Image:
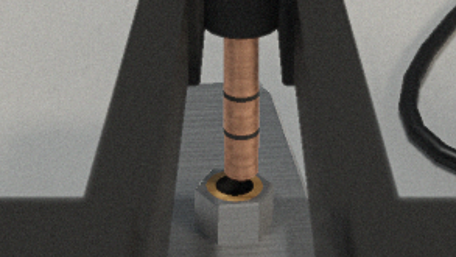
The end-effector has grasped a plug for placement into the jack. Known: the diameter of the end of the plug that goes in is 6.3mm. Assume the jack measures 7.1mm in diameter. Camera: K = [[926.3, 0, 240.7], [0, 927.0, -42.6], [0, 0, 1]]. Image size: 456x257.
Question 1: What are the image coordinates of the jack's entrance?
(234, 185)

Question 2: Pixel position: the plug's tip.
(241, 174)

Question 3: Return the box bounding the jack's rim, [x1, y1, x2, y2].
[215, 175, 253, 196]

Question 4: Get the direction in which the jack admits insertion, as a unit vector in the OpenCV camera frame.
[-0.02, 0.95, 0.32]

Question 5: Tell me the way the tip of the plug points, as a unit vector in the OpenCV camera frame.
[0.00, 0.94, 0.33]

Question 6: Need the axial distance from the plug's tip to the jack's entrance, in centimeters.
0.24 cm

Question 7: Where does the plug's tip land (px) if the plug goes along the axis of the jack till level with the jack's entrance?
(240, 185)

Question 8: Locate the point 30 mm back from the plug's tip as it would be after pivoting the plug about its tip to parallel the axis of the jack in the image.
(244, 23)

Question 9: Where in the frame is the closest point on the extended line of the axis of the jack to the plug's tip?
(234, 174)

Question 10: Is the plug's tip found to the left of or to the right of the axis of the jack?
Right

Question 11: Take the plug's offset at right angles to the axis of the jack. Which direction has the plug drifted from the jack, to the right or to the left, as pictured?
It has drifted to the right.

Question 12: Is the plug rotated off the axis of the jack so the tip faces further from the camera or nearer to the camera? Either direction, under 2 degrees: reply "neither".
neither

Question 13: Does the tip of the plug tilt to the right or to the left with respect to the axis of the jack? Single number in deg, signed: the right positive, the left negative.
1
